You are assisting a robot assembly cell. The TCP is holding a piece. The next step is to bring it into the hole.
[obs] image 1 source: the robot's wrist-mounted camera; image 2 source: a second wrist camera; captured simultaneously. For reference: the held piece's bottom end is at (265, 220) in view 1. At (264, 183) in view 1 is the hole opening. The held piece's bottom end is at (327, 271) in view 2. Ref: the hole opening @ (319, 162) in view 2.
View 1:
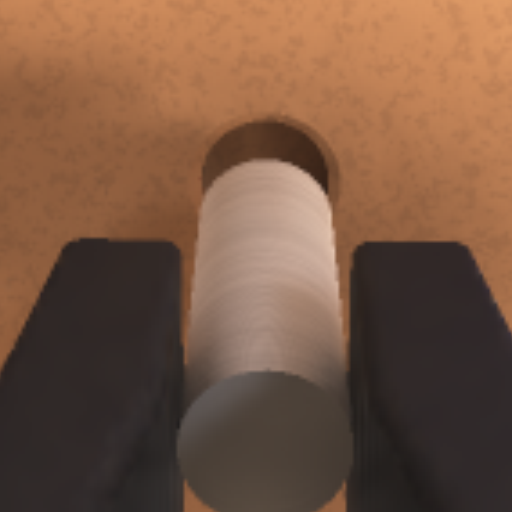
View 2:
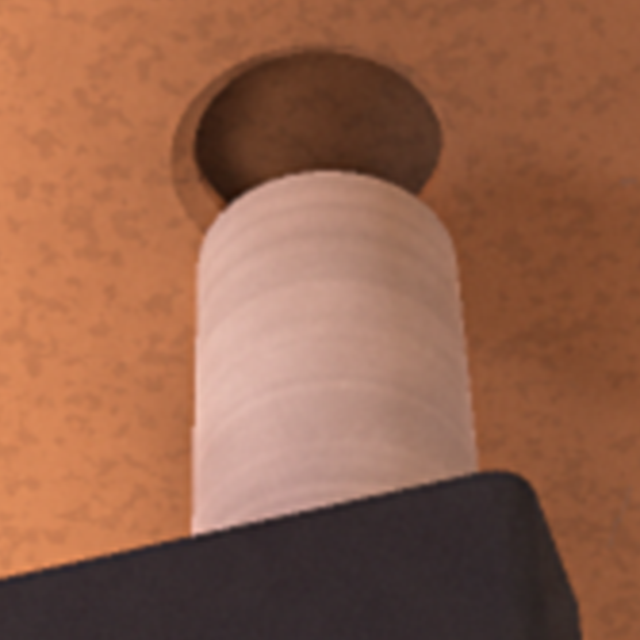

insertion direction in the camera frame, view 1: [0.01, -0.27, 0.96]
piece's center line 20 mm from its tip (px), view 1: (265, 327)
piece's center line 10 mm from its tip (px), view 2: (333, 426)
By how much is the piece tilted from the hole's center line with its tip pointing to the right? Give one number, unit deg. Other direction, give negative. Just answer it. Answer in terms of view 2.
0
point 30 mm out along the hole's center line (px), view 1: (265, 338)
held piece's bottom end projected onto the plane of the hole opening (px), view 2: (322, 161)
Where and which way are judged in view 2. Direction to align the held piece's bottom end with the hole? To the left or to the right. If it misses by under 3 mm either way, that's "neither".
neither
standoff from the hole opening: 8 mm
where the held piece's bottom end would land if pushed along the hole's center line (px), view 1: (265, 185)
